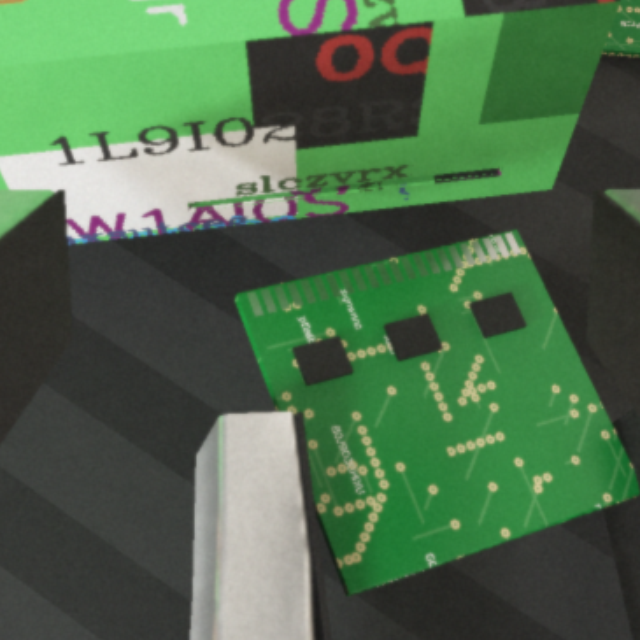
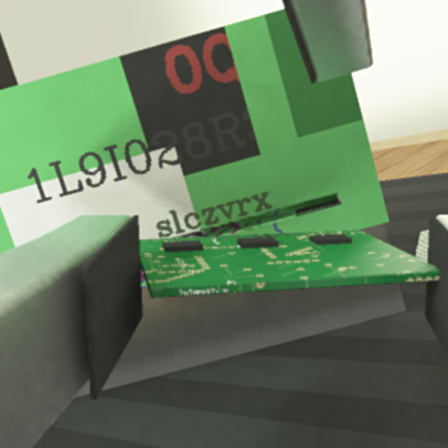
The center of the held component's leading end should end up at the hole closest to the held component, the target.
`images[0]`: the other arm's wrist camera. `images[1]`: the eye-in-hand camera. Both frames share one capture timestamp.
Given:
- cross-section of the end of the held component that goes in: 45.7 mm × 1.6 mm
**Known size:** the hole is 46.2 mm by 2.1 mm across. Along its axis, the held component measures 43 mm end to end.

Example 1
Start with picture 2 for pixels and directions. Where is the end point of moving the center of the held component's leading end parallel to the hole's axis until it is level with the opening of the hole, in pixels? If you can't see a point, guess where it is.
(251, 226)
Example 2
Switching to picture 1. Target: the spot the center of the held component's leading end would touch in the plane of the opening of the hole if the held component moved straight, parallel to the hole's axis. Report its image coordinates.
(369, 189)
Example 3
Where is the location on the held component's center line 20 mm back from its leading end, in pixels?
(435, 385)
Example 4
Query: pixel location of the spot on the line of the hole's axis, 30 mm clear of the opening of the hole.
(375, 380)
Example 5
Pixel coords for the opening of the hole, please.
(346, 189)
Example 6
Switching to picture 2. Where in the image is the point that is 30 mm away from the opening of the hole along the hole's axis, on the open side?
(225, 261)
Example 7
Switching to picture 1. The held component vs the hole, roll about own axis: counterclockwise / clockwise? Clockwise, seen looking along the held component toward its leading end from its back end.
clockwise
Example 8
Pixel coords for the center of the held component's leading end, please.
(381, 262)
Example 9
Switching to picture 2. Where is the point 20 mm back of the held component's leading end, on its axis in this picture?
(270, 256)
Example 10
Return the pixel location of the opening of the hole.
(234, 226)
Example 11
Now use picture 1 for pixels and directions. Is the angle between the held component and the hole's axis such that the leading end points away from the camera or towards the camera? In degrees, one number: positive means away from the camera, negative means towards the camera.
-2
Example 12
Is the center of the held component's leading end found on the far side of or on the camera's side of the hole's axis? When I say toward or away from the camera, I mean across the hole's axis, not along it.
far side
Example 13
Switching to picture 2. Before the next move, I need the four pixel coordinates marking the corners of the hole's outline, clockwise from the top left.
(130, 250), (337, 193), (339, 203), (133, 259)
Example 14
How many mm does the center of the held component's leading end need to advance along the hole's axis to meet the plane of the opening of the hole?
12.0 mm
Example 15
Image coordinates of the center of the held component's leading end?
(249, 238)
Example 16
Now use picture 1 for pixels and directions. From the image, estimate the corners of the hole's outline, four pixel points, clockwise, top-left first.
(189, 203), (500, 168), (498, 175), (191, 210)
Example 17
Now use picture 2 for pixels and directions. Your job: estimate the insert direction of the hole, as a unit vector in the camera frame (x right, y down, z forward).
[0.00, -0.24, 0.97]
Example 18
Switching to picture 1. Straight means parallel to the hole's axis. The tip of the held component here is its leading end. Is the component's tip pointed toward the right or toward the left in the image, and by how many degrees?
Toward the left, 13°
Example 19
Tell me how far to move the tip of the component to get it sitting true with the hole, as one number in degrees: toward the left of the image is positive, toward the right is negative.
-13°
